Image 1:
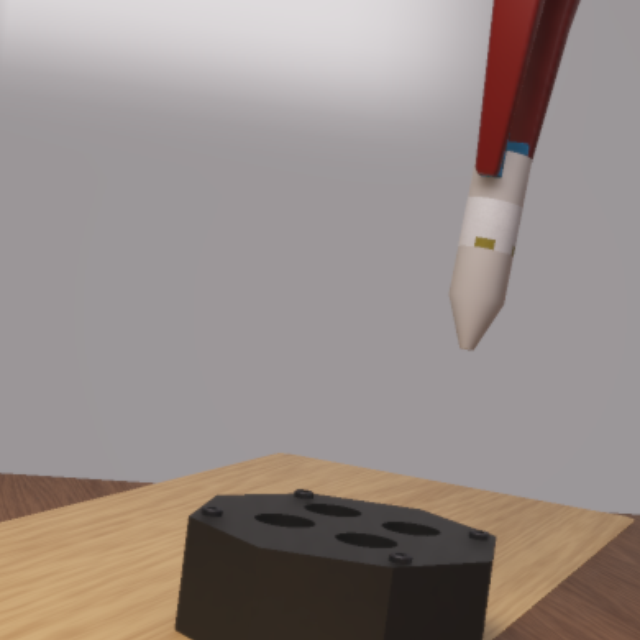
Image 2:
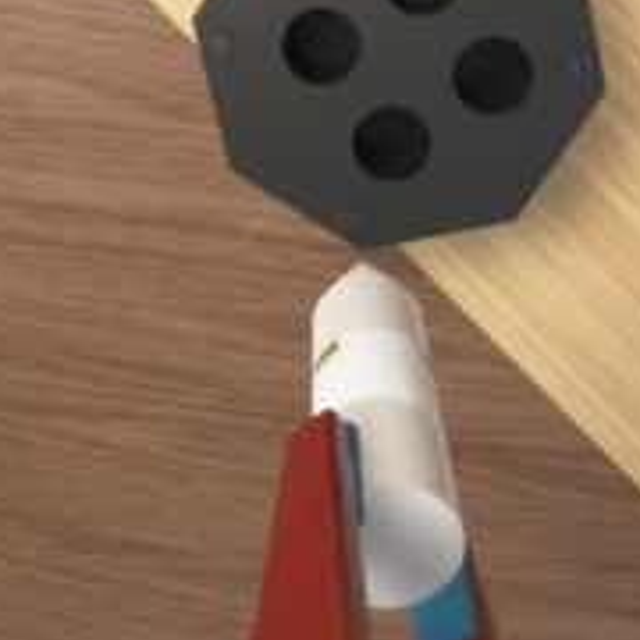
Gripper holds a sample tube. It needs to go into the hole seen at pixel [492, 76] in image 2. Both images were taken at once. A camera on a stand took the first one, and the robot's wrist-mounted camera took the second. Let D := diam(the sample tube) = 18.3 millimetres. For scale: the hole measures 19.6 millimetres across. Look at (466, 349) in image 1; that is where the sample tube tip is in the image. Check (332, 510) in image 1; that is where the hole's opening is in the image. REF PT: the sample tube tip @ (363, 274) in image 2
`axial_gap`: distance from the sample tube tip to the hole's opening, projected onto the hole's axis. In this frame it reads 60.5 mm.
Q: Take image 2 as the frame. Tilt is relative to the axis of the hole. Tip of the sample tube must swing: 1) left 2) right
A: 2
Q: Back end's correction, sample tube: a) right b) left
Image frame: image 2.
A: b
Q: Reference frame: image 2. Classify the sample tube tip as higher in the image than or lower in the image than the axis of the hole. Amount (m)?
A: 0.0266 m lower
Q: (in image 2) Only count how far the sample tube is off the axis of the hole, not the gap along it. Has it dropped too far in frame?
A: Yes
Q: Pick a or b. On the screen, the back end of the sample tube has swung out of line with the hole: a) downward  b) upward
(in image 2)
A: a
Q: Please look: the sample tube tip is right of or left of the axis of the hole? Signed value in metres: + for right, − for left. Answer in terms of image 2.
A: -0.0288
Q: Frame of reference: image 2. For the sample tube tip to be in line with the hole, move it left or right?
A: right
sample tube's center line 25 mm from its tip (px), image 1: (481, 273)
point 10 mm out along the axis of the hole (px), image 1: (336, 481)
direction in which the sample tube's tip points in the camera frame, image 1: [-0.19, 0.98, -0.07]
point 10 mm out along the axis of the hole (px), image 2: (497, 84)
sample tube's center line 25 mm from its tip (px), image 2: (370, 352)
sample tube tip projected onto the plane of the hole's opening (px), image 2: (372, 179)
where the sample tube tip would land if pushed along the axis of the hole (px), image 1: (442, 532)
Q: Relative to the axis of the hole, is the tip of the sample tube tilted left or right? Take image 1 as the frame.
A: left
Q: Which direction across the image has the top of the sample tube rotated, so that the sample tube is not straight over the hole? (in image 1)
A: Right
